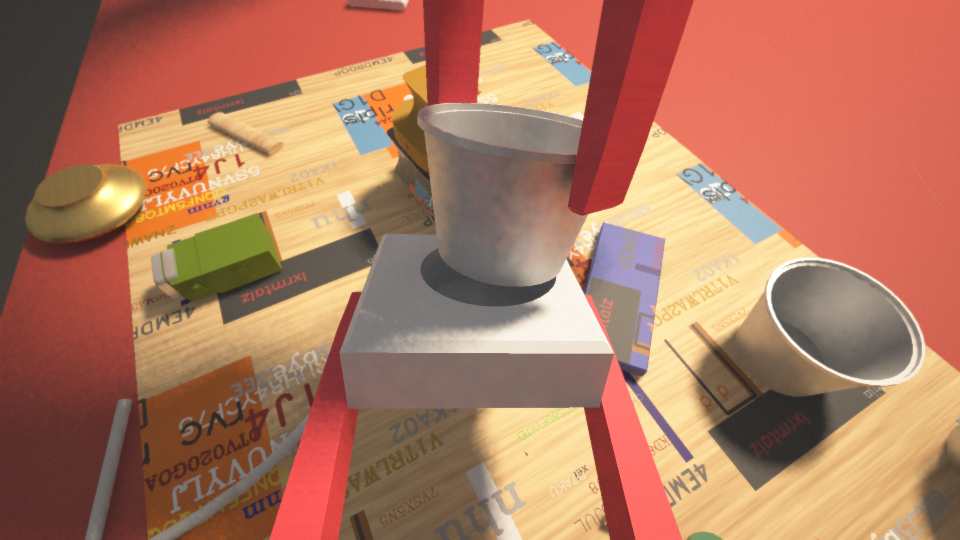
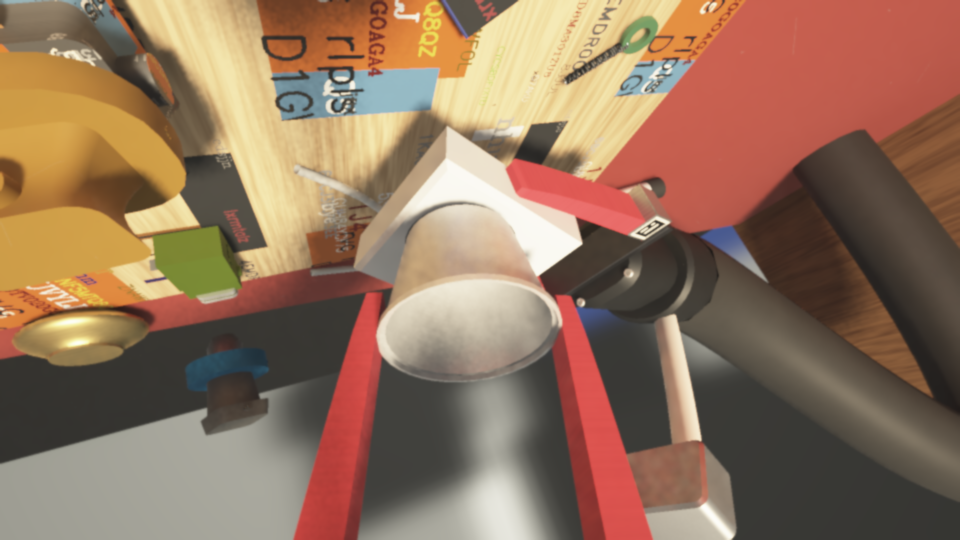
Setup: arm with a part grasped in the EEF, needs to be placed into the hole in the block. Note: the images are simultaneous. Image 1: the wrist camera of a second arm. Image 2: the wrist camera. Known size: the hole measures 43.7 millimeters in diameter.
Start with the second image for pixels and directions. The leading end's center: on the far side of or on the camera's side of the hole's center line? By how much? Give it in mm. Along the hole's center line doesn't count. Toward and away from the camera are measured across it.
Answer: camera's side, 5 mm
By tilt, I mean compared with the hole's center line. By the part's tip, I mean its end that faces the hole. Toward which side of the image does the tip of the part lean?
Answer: Left
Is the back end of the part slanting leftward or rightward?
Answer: It slants rightward.
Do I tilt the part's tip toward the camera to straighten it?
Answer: Yes.
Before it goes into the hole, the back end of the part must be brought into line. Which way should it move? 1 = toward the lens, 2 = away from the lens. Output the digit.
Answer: 2
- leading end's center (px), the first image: [500, 251]
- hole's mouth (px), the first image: [488, 268]
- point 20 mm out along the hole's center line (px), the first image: [492, 210]
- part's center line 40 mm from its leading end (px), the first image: [522, 124]
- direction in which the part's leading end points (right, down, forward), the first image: [-0.12, 0.85, 0.52]
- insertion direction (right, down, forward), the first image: [-0.05, 0.87, 0.49]
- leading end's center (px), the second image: [460, 247]
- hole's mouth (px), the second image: [461, 247]
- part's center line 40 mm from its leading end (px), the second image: [470, 338]
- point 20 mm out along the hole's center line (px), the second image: [461, 288]
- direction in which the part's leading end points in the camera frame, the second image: [-0.10, -0.75, 0.66]
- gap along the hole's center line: 5 mm
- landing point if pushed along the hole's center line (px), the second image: [460, 238]
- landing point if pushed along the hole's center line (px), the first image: [499, 263]
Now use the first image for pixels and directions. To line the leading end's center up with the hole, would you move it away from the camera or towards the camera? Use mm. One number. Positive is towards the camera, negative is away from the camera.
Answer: +4
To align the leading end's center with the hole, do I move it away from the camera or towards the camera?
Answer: towards
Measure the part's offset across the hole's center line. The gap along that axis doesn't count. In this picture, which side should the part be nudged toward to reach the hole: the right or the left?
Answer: It should be nudged toward the left.
